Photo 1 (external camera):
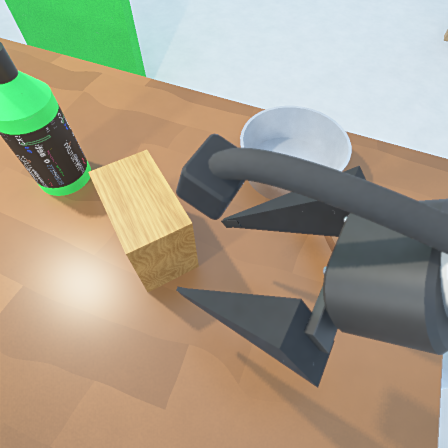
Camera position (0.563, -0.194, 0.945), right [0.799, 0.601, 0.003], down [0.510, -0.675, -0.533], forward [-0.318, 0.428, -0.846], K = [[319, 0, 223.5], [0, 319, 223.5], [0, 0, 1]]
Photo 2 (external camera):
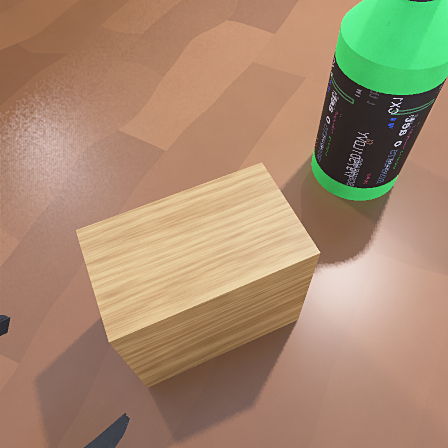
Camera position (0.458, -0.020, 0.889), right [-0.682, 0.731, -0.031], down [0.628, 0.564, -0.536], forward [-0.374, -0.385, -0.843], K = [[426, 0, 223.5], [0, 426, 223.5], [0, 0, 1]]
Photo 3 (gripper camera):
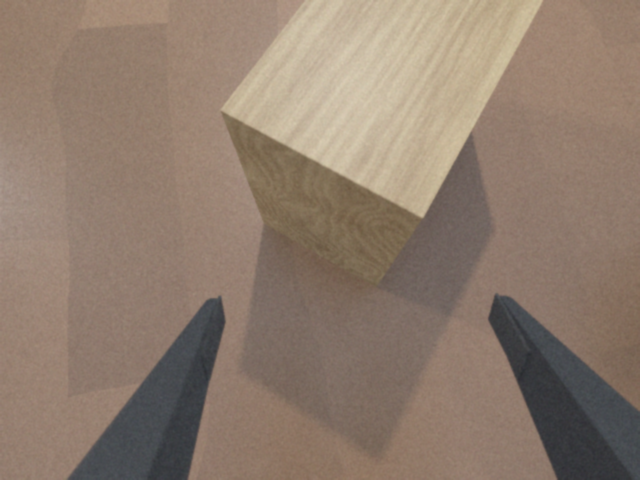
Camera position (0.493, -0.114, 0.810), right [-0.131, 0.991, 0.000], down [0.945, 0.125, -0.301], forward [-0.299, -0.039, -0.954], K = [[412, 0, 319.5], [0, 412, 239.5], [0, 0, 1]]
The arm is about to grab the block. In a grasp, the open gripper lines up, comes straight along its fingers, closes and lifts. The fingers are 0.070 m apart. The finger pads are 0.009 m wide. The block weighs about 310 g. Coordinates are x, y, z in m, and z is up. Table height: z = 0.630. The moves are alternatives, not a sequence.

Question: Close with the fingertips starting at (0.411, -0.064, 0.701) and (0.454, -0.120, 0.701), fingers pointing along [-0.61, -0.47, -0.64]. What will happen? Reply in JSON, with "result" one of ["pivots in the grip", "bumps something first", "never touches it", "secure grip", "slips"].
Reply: {"result": "slips"}

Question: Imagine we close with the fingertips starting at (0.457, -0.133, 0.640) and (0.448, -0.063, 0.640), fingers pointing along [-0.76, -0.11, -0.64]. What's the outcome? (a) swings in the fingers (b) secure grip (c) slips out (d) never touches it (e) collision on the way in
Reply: c
